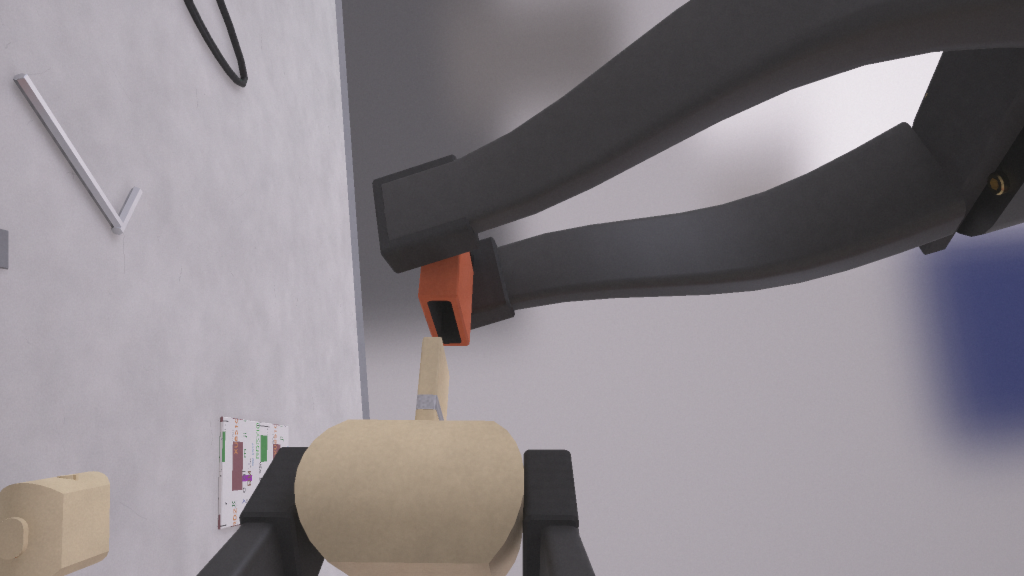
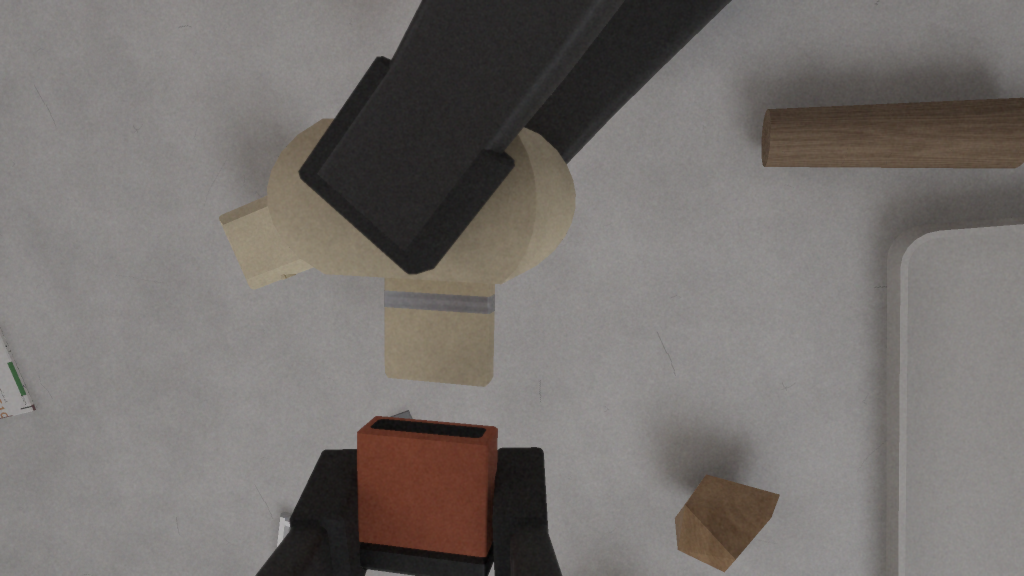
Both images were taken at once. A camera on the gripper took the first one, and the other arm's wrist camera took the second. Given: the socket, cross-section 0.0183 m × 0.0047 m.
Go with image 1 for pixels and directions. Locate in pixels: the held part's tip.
(436, 356)

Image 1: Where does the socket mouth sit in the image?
(445, 323)

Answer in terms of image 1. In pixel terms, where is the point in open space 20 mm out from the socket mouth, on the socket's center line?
(438, 418)

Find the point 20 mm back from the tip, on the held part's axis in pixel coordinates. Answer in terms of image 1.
(428, 458)

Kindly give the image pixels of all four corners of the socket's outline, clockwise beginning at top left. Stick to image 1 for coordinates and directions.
(426, 300), (450, 300), (462, 343), (440, 343)

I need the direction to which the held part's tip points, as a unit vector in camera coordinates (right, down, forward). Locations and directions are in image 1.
[0.01, -0.85, 0.52]

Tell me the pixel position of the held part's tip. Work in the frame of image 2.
(438, 379)

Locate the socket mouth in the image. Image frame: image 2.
(428, 428)

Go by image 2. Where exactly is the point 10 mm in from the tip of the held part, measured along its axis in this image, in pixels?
(439, 317)

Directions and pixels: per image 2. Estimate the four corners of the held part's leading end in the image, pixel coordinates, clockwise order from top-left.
(386, 377), (395, 372), (491, 381), (485, 387)

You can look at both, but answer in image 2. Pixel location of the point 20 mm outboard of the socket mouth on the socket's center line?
(428, 304)

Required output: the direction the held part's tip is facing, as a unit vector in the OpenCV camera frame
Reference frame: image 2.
[-0.02, 0.99, 0.14]

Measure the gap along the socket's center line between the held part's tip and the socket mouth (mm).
8 mm

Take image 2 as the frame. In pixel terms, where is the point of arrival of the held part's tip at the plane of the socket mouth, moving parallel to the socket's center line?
(438, 426)

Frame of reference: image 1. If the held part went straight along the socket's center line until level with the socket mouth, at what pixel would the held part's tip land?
(439, 320)

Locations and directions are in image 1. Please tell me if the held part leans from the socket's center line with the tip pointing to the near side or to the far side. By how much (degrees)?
0.0 degrees

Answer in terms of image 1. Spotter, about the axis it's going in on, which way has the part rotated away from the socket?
Clockwise

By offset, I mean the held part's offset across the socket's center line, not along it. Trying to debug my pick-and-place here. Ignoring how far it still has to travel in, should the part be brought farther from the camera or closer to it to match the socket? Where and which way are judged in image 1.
Farther

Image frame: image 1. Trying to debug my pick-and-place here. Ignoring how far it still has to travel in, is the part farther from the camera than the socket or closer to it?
Closer

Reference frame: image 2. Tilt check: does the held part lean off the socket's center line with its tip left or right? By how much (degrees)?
0.0 degrees
